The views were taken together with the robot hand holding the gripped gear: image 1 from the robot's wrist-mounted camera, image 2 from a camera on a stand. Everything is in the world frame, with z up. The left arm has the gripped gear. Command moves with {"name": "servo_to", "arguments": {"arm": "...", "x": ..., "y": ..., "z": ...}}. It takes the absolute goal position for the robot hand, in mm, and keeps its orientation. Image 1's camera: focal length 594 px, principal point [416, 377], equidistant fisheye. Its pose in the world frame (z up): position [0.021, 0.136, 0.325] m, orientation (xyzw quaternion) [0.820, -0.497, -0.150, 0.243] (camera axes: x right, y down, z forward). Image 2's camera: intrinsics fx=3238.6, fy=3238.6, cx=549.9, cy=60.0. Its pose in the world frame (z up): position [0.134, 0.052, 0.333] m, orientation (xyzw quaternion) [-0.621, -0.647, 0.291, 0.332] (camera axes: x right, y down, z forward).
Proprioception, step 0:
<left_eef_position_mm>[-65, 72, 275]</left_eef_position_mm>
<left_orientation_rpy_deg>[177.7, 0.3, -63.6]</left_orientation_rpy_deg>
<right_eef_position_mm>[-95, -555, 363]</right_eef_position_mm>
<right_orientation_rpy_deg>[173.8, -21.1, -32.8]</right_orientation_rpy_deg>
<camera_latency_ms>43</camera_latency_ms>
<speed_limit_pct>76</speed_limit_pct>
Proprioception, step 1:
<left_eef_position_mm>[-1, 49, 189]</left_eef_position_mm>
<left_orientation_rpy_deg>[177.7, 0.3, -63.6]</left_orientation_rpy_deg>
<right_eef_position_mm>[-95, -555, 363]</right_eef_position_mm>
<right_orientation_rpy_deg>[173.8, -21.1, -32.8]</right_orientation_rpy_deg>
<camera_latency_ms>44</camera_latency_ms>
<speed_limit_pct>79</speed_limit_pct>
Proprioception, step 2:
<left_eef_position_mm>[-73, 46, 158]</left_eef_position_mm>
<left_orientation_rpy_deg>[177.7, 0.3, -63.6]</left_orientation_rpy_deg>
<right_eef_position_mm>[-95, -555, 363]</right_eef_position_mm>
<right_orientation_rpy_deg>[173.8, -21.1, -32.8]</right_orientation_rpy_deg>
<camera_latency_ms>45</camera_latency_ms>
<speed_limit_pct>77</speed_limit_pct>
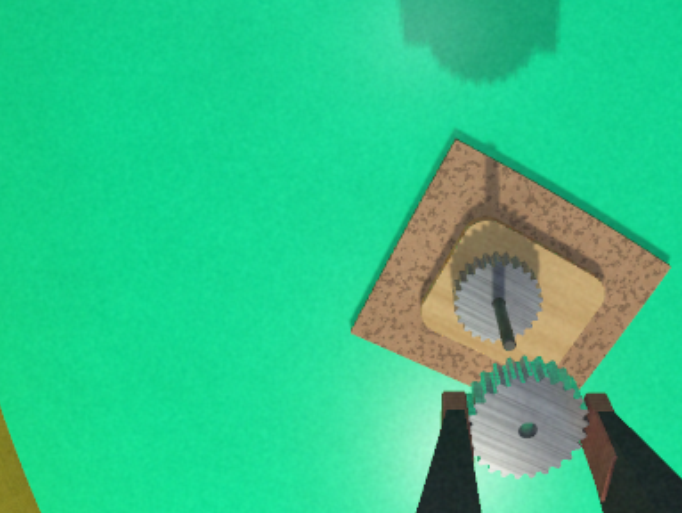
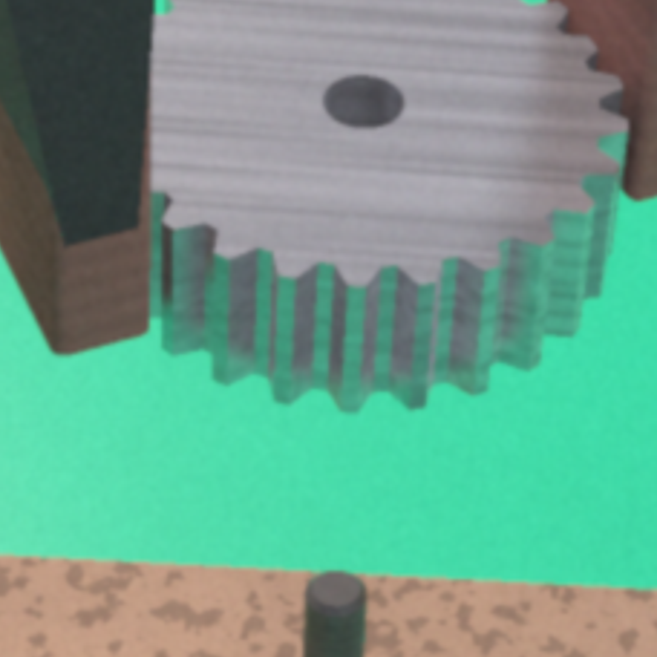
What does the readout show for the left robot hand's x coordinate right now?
-73 mm
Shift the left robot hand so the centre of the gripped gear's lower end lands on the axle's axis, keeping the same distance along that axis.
{"name": "servo_to", "arguments": {"arm": "left", "x": -72, "y": 46, "z": 158}}
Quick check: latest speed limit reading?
77%
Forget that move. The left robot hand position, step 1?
[-1, 49, 189]
